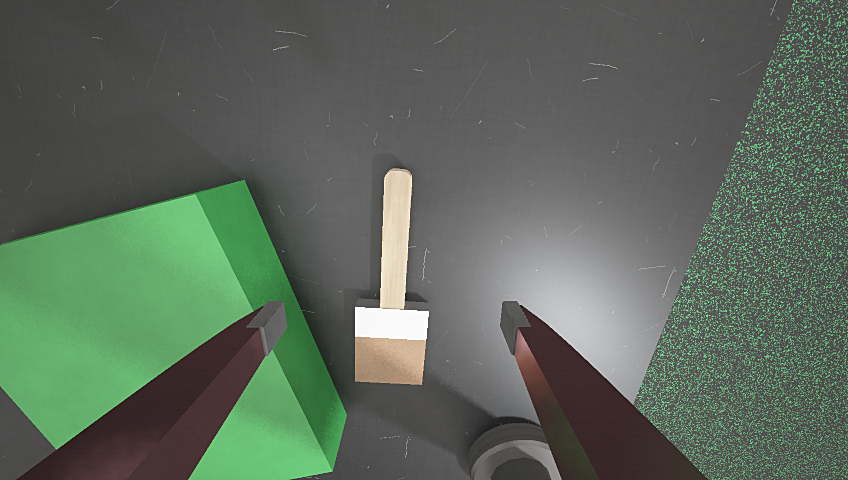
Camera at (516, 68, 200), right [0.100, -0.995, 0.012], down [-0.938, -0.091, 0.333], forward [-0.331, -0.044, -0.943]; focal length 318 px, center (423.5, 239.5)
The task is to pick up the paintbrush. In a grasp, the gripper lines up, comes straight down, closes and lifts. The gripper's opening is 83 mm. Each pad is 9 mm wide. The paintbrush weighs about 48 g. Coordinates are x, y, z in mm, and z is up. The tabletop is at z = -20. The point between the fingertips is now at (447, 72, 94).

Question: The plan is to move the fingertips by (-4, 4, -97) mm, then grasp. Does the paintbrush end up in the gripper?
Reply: No

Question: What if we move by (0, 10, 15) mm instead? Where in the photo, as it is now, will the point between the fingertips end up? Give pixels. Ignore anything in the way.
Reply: (361, 335)

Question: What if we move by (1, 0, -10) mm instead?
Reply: (395, 298)

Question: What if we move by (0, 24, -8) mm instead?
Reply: (335, 298)

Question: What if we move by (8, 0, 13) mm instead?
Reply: (392, 314)

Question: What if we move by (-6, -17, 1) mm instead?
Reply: (436, 332)

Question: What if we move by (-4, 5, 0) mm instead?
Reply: (380, 322)

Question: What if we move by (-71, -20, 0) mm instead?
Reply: (425, 449)
